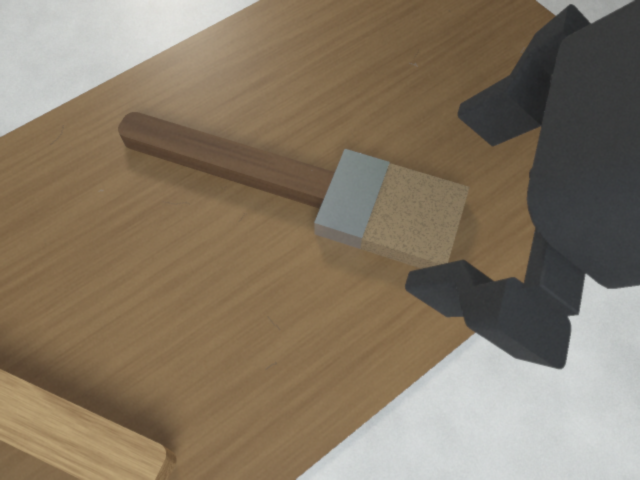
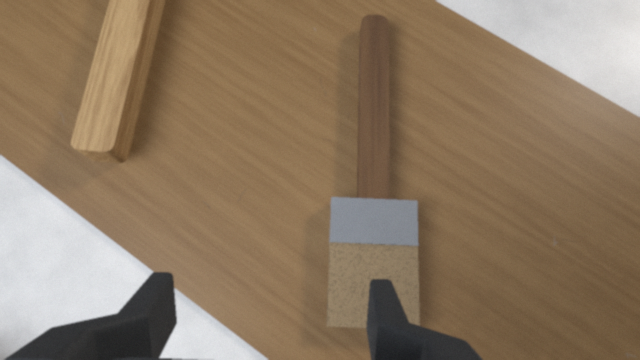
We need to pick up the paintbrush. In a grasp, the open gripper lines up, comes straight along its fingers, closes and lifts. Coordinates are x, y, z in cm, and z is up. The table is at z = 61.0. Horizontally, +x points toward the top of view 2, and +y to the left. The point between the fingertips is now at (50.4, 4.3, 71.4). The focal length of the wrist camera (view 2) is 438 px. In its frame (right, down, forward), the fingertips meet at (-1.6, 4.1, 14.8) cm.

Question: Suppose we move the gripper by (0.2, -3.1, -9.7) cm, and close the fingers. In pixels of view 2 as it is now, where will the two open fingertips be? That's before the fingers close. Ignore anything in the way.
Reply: (285, 298) and (403, 302)

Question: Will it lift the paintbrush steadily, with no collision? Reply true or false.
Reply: false

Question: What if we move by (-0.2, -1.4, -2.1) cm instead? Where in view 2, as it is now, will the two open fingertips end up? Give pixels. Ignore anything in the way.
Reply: (227, 306) and (397, 312)

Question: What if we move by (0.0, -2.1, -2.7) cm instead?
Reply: (249, 301) and (413, 306)

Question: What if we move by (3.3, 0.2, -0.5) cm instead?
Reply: (182, 206) and (358, 212)

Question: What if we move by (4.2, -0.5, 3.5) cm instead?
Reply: (169, 144) and (394, 152)

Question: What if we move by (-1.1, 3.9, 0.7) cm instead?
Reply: (39, 336) and (247, 342)

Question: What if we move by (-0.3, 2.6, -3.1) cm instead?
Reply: (131, 309) and (293, 314)

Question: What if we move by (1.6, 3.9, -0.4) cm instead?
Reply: (73, 252) and (256, 258)
